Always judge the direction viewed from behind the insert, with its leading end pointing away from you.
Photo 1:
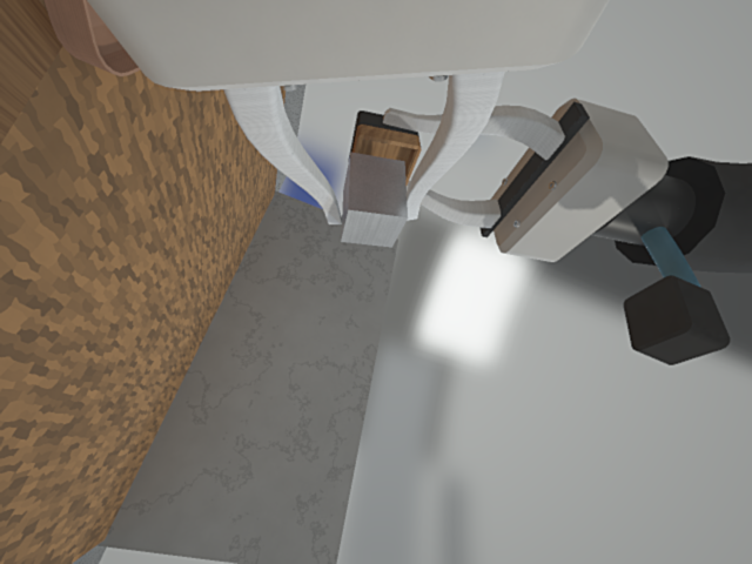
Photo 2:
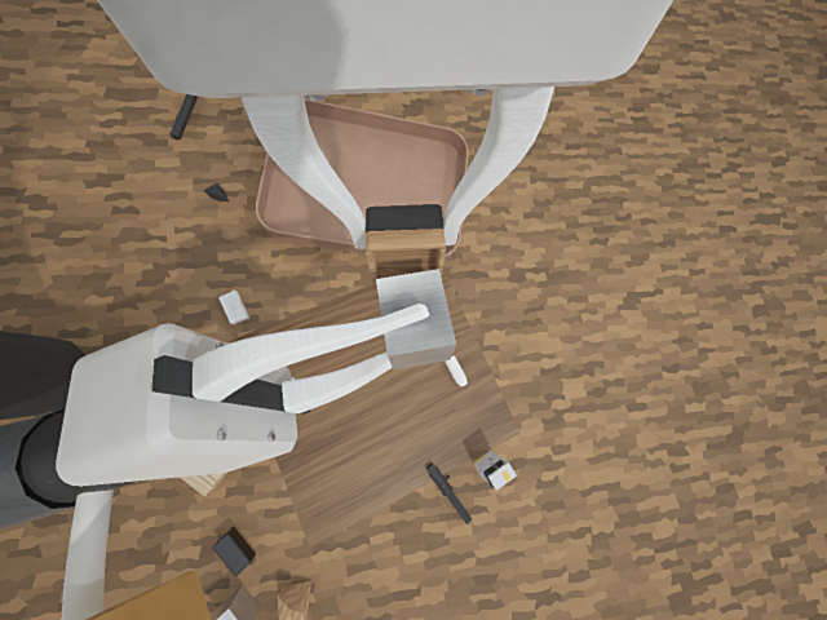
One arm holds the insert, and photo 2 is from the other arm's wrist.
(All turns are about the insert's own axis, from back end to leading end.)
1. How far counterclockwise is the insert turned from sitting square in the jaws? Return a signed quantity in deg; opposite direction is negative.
-14

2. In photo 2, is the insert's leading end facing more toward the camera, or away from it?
away
